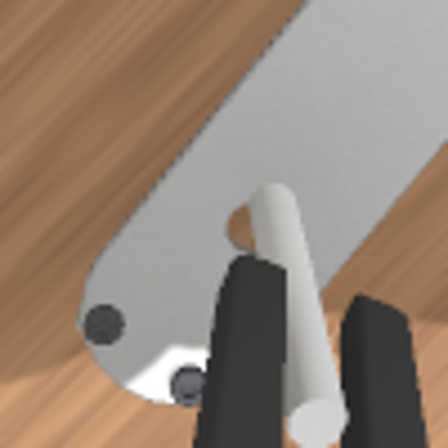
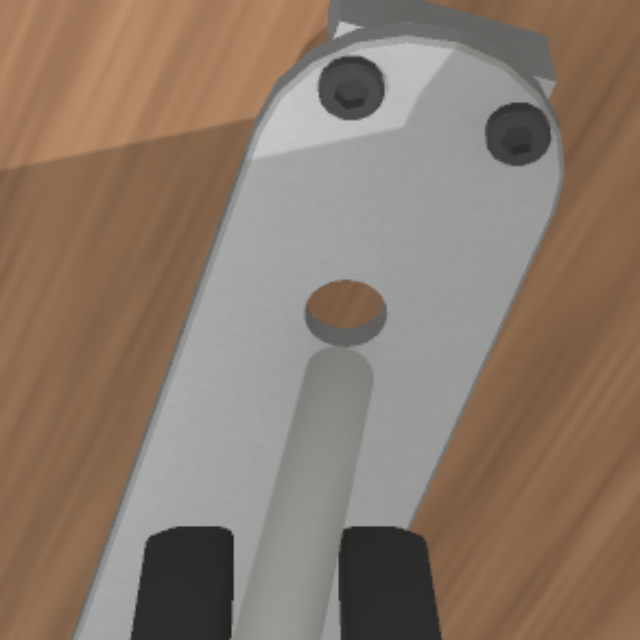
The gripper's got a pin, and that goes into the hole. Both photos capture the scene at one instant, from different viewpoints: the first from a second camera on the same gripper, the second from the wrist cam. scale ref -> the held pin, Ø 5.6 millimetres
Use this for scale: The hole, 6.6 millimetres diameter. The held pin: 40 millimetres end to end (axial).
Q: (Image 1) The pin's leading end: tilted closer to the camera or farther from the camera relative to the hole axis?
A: closer

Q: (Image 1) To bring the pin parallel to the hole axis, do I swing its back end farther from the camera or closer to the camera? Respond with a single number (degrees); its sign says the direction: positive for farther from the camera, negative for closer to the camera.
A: -12.4

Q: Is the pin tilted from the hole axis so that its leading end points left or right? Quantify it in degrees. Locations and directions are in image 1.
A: left, 1.0°

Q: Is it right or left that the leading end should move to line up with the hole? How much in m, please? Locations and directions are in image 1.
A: left, 0.003 m

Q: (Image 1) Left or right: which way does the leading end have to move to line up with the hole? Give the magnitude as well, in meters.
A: left, 0.003 m

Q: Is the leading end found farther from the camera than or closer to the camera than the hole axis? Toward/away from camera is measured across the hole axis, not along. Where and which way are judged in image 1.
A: closer

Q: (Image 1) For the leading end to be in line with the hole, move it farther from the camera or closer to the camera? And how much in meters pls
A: farther, 0.004 m
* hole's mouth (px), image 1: (253, 228)
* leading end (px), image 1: (272, 203)
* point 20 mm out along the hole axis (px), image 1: (262, 291)
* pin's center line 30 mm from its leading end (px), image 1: (304, 358)
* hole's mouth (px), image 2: (345, 313)
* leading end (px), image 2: (338, 377)
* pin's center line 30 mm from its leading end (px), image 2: (287, 592)
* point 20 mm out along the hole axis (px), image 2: (348, 482)
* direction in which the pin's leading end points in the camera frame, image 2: [0.14, -0.35, 0.93]
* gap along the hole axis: 0.003 m
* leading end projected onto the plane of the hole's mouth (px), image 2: (338, 357)
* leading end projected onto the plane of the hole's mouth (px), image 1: (271, 197)
